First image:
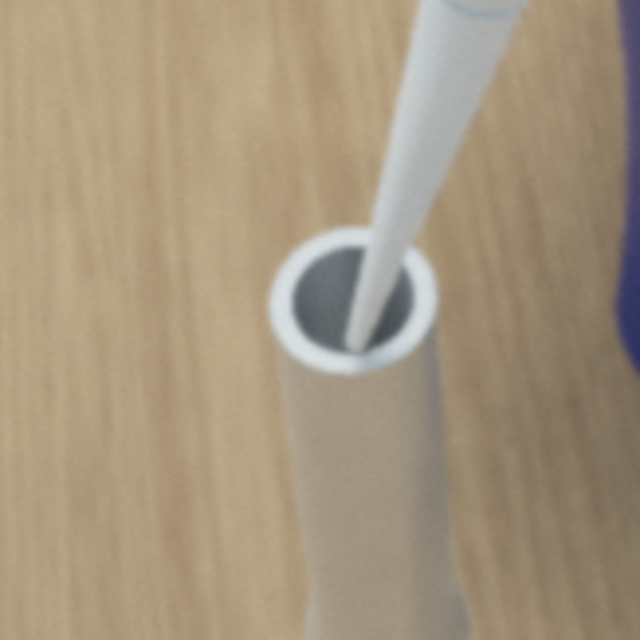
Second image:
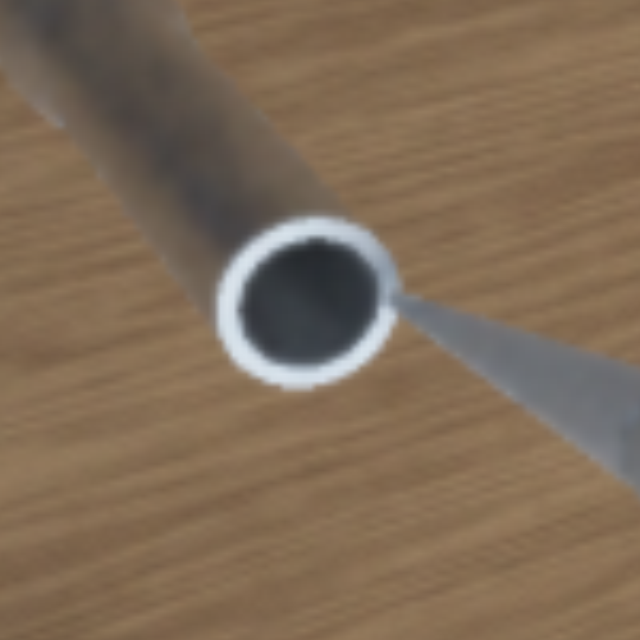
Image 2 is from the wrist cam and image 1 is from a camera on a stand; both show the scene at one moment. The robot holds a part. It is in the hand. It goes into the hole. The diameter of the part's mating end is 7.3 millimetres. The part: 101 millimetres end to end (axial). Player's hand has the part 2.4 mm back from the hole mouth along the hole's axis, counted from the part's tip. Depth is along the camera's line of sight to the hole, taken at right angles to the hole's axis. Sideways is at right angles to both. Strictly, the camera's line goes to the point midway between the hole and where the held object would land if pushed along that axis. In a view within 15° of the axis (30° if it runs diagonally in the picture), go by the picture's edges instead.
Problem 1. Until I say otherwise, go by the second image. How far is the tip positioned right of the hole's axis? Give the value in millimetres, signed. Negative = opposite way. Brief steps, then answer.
Tip at (396, 300), hole at (310, 303)
Gap along the axis ≈ 2.4 mm
Pushed straight in, it lands at (385, 288)
Its miss has a component of 67.2 px right
Scale that way ≈ 13.64 px/mm
Offset = 67.2 / 13.64 = 4.9 mm
Answer: 4.9
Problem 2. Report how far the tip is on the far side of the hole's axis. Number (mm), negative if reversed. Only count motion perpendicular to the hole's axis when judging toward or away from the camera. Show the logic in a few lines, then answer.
The second image: tip at (396, 300), hole at (310, 303)
The first image: tip at (355, 344), hole at (353, 299)
Let g be the gap along the axis, d the offset away from the second image's camera, and s the offset to the right in the second image
s ≈ 4.9 mm
In the second image it looks 3.5 mm out along the axis: 0.5 g + 0.87 d - 0.02 s = 3.5
In the first image it looks -3.5 mm out along the axis: 0.53 g - 0.39 d - 0.75 s = -3.5
Solving: g = 2.4 mm, d = 2.8 mm
Answer: 2.8
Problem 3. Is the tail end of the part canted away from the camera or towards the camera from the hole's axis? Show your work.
If it were straight, the part would be seen about 31° from end-on
It's seen about 21° from end-on
Its tail end leans 31 - 21 = 10° towards the camera, so its tip points away from the camera
Answer: Towards
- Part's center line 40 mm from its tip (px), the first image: (455, 50)
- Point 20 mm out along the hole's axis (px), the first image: (339, 159)
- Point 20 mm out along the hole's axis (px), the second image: (405, 419)
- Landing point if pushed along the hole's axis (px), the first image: (357, 359)
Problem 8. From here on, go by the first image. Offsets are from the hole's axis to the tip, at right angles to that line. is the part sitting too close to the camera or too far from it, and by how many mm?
too close to the camera, 5.7 mm
